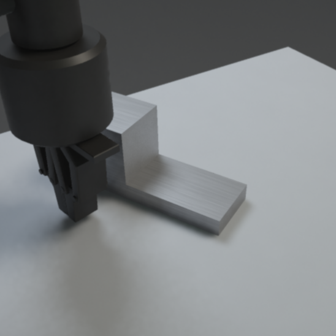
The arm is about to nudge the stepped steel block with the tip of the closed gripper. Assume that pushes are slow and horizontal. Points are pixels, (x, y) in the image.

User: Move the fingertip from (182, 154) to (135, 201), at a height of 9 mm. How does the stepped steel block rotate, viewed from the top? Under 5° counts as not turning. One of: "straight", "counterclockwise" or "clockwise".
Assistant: clockwise
